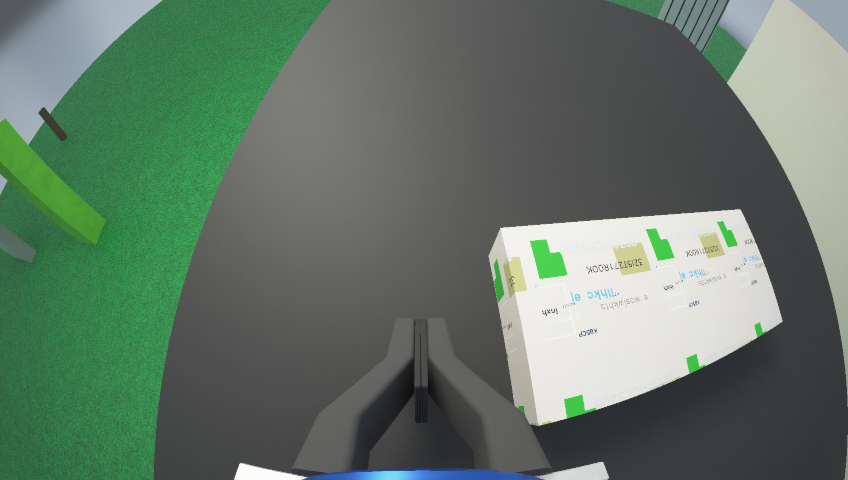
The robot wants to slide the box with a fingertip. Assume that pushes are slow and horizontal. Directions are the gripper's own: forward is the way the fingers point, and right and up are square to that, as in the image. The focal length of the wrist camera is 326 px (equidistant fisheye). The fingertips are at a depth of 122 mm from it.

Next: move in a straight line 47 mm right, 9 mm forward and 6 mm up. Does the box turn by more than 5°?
No.

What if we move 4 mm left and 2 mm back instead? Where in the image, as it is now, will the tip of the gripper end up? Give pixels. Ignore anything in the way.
[409, 342]

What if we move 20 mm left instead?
[370, 338]
